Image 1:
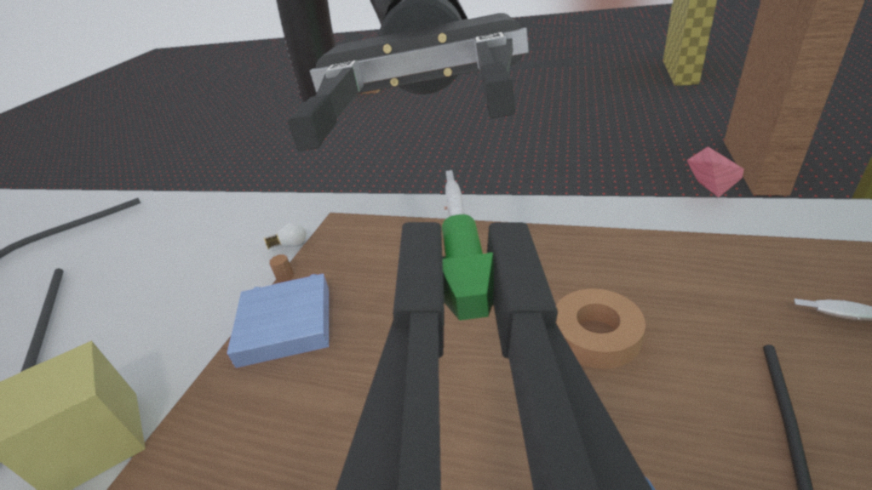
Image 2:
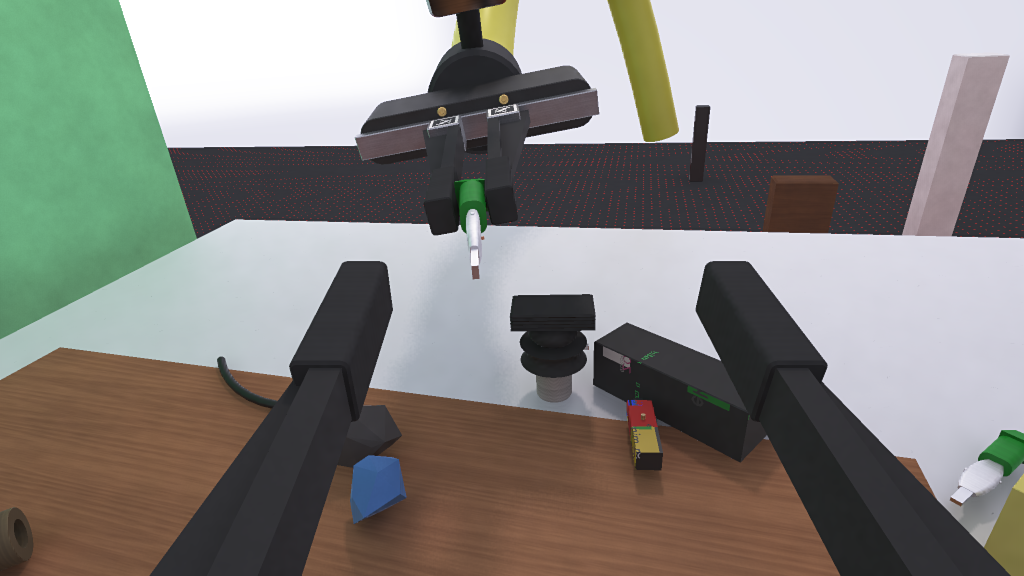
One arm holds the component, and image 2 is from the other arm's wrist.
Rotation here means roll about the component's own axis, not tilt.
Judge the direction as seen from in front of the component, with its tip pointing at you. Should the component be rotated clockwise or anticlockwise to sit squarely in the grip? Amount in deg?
anticlockwise, 8 degrees

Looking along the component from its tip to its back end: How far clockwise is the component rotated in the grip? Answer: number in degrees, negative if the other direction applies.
8
